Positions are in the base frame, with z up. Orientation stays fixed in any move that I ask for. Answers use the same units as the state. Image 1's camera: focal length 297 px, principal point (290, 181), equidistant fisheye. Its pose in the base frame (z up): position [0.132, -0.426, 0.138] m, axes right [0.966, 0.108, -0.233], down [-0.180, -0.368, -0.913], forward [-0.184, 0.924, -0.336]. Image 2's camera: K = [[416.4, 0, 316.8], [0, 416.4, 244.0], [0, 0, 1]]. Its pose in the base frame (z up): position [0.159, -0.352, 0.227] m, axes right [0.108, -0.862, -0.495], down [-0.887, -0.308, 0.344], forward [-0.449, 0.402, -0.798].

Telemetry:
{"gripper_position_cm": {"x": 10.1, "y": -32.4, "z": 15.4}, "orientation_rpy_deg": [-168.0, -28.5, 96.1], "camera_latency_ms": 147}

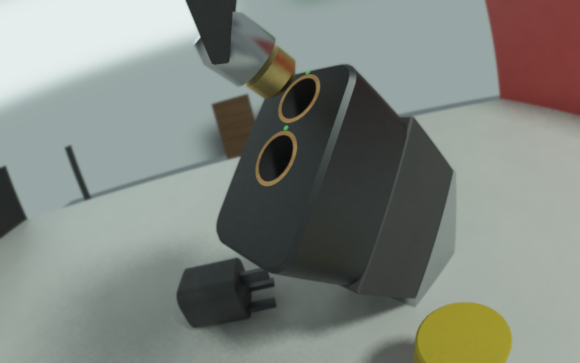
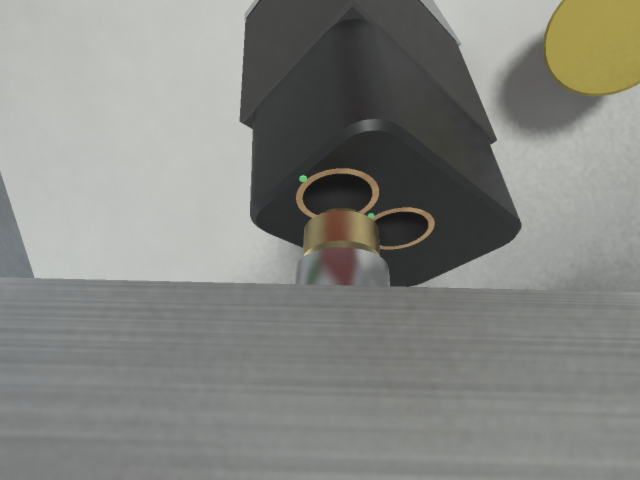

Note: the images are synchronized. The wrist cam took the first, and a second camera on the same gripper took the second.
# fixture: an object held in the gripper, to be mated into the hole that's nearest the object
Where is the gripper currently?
{"x": 10.1, "y": -32.4, "z": 15.4}

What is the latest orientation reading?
[-168.0, -28.5, 96.1]
